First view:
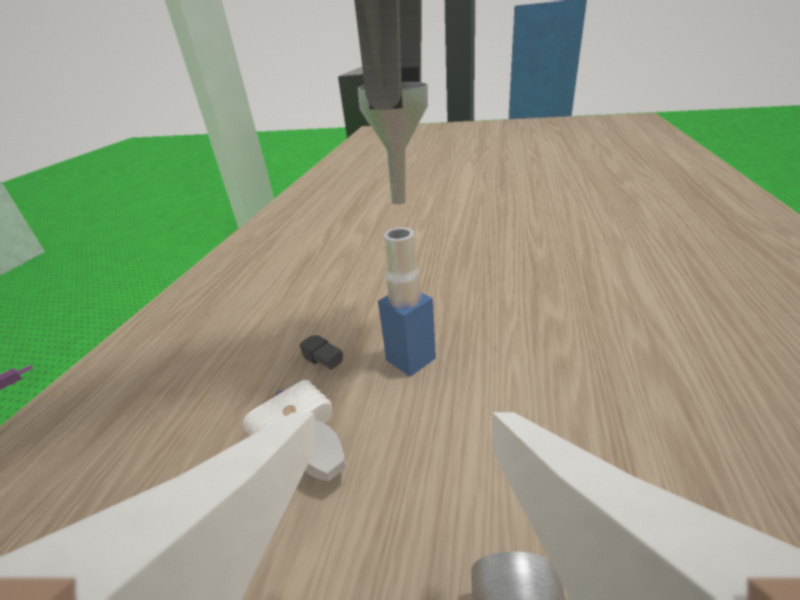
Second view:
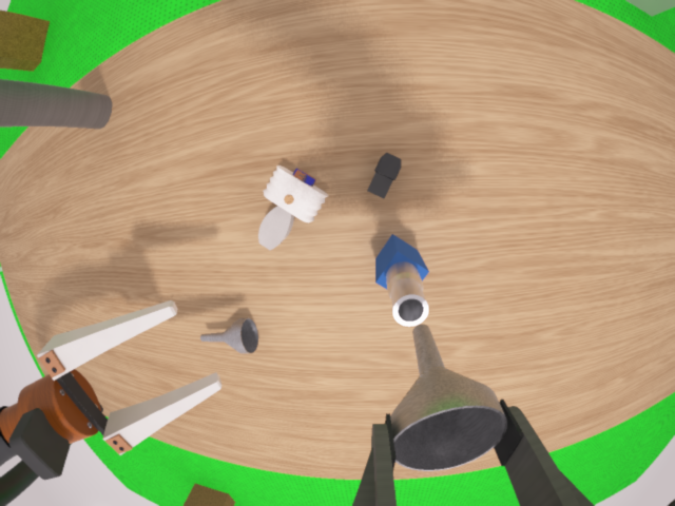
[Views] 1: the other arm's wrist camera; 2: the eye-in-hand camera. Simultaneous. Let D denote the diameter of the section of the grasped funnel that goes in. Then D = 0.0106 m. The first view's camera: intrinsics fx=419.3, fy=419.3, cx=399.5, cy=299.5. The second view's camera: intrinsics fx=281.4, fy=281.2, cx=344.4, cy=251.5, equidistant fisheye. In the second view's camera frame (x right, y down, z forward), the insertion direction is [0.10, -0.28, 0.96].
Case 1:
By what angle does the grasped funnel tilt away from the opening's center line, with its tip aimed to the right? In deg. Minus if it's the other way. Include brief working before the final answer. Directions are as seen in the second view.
Tip at (421, 331)
50 mm back along its center line: (443, 413)
If it were straight, that would be at (440, 410)
The difference has a component of 1.9 px to the right
At about 3.06 px/mm, that's 1.9 / 3.06 = 0.6 mm
Its rear end leans asin(0.6 / 50) = 1° that way, so its tip points to the left
Answer: -1
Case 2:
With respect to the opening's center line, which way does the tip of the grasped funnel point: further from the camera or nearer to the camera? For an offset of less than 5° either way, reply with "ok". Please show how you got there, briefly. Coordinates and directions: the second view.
If it were straight, the grasped funnel would be seen about 34° from end-on
It's seen about 36° from end-on
Its rear end leans 36 - 34 = 2° further from the camera, so its tip points nearer to the camera
Answer: ok
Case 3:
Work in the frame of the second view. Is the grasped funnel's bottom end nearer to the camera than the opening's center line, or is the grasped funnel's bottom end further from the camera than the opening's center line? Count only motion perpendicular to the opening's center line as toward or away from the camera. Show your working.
The second view: tip at (421, 331), opening at (410, 310)
The first view: tip at (398, 202), opening at (398, 233)
Let g be the gap along the axis, d the offset away from the second view's camera, and s the offset to the right in the second view
s ≈ 2.5 mm
In the second view it looks 10.8 mm out along the axis: 0.48 g + 0.87 d - 0.01 s = 10.8
In the first view it looks 18.7 mm out along the axis: 0.91 g + 0.42 s = 18.7
Solving: g = 19.4 mm, d = 1.7 mm
Answer: further
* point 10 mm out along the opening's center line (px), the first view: (397, 218)
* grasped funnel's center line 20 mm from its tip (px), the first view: (396, 168)
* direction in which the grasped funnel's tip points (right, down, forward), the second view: [0.07, -0.31, 0.95]
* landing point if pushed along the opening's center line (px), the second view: (416, 312)
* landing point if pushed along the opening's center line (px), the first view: (401, 231)
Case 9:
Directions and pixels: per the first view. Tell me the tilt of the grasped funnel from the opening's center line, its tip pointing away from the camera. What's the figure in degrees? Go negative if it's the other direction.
-1
